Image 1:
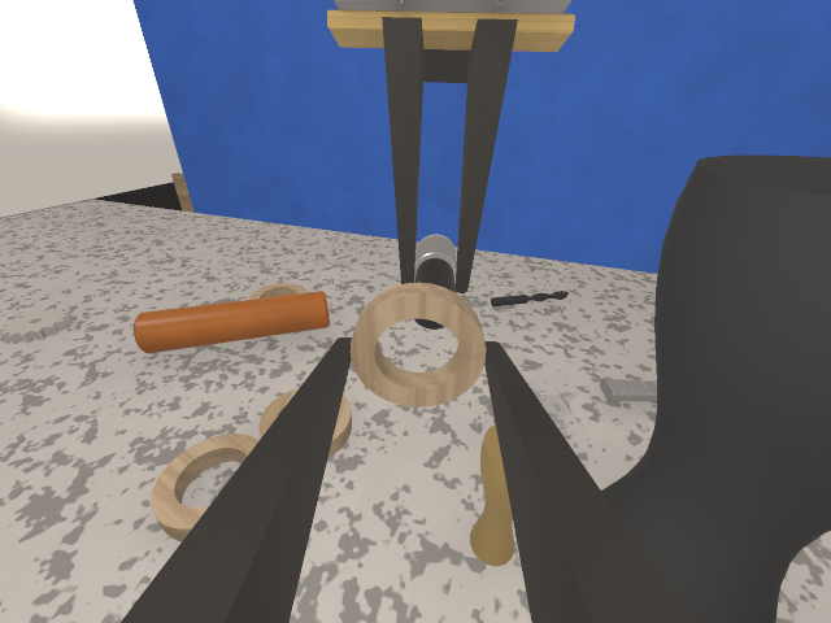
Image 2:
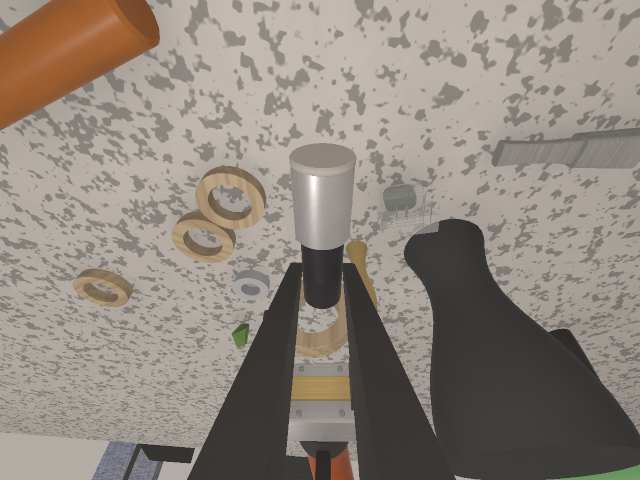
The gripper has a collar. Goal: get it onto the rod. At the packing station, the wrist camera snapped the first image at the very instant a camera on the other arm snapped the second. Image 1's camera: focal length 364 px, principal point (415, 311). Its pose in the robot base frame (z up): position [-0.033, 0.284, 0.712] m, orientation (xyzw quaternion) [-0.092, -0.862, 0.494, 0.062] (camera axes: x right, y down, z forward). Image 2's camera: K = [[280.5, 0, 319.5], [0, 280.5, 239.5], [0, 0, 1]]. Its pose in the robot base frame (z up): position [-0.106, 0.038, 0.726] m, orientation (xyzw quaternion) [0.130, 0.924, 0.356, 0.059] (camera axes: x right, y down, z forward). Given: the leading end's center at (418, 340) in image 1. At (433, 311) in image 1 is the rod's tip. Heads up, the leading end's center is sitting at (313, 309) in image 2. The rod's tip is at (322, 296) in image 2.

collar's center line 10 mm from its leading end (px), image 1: (417, 355)
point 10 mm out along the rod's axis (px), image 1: (433, 322)
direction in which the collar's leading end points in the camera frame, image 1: [0.03, -0.48, 0.88]
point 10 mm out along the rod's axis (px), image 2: (322, 308)
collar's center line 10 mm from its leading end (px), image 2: (313, 319)
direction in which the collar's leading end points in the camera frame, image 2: [-0.03, -0.76, -0.65]
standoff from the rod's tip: 16.7 mm
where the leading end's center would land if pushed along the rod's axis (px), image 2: (312, 290)
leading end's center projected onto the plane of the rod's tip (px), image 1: (420, 319)
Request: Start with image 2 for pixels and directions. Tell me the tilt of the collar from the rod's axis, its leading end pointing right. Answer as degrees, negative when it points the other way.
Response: -2
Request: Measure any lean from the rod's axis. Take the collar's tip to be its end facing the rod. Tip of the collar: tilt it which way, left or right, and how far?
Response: 2° to the right
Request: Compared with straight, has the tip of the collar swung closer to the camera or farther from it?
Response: closer
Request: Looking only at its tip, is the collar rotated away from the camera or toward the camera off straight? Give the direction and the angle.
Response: Toward the camera, 2°
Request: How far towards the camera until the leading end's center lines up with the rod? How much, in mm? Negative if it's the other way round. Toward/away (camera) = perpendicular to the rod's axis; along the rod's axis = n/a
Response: +4.5
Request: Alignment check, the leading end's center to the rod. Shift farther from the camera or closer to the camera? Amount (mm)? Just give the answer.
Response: 4.5 mm closer
